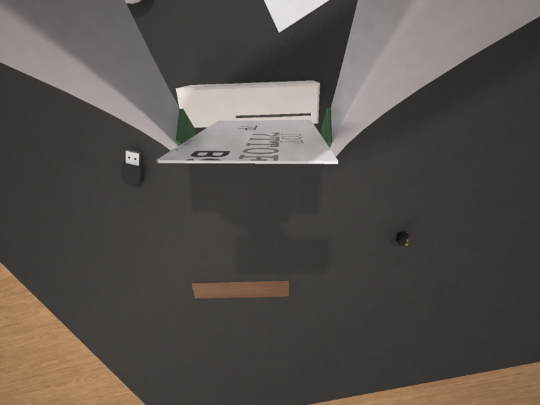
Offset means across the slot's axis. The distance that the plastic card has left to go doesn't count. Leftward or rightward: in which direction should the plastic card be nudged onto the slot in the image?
Rightward

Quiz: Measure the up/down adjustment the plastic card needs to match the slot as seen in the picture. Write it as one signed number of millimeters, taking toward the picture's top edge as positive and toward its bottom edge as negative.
-3 mm

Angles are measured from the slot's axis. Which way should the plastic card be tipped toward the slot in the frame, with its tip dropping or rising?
rising

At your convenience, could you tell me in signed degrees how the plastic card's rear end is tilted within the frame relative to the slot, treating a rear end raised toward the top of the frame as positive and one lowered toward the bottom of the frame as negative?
+2°

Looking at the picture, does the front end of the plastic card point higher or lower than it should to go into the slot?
lower

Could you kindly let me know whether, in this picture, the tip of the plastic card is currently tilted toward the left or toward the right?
The tip is tilted toward the right.

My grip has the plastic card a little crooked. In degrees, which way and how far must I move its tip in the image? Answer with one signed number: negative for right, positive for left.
2°
